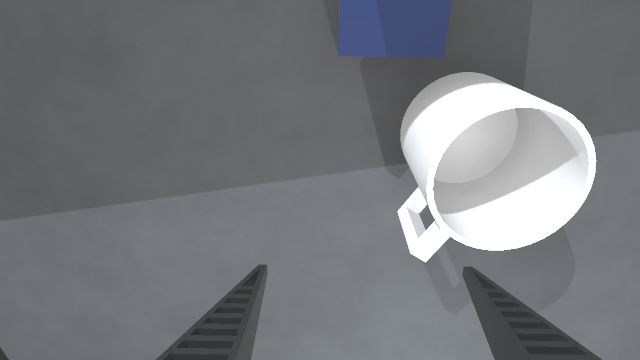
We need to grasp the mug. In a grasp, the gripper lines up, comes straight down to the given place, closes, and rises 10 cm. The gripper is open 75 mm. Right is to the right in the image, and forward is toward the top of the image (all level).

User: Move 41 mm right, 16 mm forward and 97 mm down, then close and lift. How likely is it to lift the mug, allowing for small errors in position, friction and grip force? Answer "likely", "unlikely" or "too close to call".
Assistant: likely

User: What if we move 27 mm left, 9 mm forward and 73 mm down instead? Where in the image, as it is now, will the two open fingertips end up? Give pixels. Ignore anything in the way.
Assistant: (237, 172) and (374, 172)

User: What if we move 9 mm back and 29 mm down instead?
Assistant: (278, 245) and (440, 246)

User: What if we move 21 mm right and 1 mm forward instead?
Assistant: (322, 268) and (520, 270)

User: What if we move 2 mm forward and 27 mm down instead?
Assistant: (276, 228) and (444, 230)

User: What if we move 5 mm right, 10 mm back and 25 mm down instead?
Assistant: (287, 253) and (453, 254)

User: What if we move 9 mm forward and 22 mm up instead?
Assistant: (255, 286) and (488, 289)

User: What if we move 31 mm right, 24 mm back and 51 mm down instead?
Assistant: (342, 247) and (485, 248)

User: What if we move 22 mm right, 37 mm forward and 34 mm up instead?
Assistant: (323, 234) and (612, 236)
